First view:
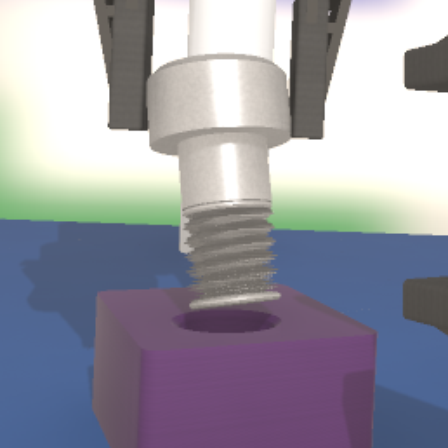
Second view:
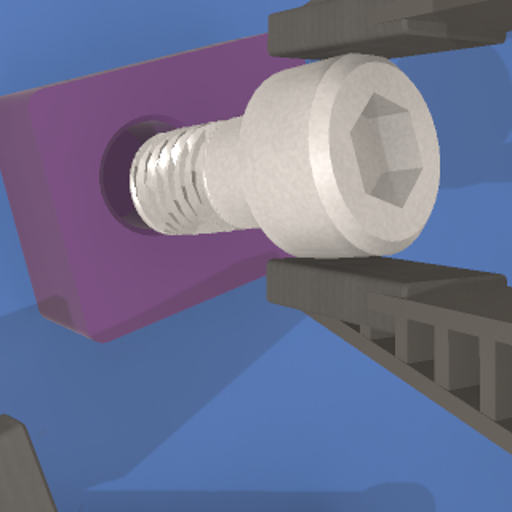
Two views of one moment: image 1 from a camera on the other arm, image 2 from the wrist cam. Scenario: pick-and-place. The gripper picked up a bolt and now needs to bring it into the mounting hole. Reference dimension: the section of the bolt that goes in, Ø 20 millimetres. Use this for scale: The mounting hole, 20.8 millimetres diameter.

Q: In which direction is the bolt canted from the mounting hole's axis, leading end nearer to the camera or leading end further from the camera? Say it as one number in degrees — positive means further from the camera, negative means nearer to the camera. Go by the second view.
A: -12
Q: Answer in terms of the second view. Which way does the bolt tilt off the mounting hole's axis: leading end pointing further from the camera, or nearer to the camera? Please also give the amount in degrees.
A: 12 degrees nearer
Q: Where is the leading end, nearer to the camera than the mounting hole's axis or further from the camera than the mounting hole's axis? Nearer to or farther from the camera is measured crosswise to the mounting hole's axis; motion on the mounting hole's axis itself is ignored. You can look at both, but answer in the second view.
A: Further
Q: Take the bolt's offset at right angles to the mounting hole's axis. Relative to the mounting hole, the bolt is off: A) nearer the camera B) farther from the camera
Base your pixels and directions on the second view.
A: B
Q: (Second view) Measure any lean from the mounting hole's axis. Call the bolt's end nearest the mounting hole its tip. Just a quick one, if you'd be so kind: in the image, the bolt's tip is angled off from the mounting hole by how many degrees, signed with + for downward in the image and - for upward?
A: +8°
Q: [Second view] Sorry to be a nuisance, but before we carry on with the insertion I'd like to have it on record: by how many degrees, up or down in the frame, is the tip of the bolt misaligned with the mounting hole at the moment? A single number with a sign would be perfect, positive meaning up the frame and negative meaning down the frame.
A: -8°
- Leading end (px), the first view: [235, 304]
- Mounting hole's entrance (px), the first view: [227, 320]
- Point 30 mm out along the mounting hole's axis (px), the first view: [233, 179]
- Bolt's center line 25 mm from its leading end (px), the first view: [226, 189]
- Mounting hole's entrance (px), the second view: [156, 175]
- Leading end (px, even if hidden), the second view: [169, 184]
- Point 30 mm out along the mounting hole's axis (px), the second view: [236, 178]
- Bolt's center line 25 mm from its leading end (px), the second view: [262, 169]
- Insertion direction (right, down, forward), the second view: [-0.54, 0.02, 0.84]
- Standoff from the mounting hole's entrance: 0.3 cm
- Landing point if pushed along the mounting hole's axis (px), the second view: [161, 183]
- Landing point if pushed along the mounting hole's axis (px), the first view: [235, 319]
